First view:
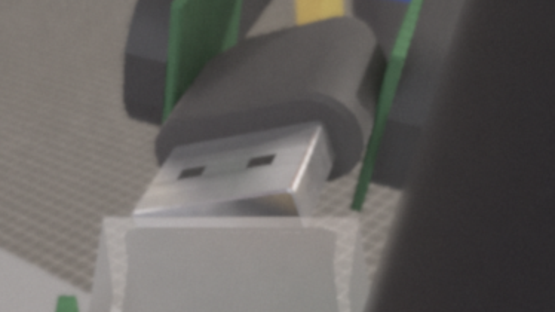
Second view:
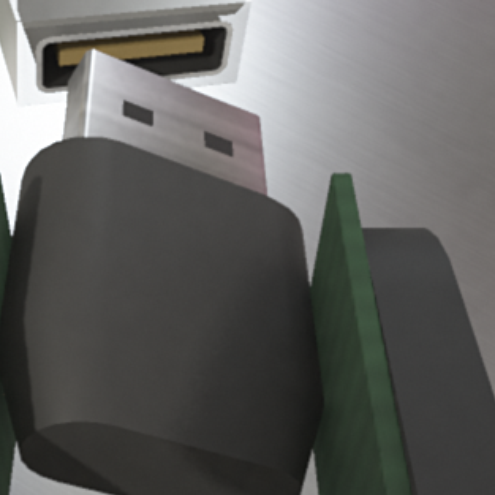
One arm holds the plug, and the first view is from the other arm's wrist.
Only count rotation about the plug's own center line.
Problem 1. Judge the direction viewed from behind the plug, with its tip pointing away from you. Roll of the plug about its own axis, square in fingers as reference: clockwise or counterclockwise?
clockwise

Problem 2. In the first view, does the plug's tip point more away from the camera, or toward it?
toward

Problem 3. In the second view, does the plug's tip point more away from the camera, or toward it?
away
